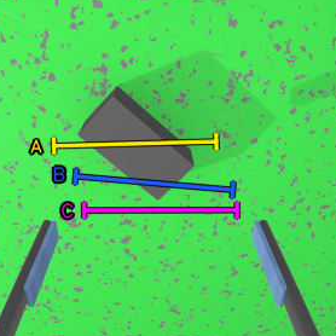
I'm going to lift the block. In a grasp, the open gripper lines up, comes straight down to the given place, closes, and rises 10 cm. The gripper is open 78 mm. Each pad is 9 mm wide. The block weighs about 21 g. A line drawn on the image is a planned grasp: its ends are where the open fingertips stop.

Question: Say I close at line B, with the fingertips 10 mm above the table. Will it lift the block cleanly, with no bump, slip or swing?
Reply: No
